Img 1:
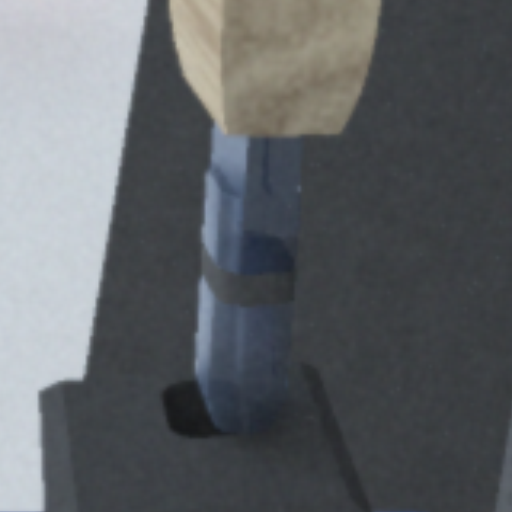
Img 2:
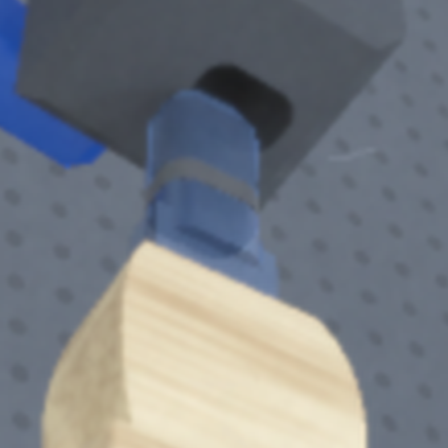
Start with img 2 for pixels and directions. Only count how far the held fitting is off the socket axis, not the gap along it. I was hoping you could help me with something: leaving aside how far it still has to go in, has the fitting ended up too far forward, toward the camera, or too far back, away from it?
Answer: back

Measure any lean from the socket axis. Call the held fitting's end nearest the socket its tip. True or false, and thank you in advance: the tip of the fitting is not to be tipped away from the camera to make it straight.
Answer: False

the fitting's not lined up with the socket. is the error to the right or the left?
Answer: to the left

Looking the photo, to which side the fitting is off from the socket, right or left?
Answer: Left

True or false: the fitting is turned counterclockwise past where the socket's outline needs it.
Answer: True

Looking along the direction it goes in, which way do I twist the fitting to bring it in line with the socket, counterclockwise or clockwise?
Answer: Twist it 4° clockwise.
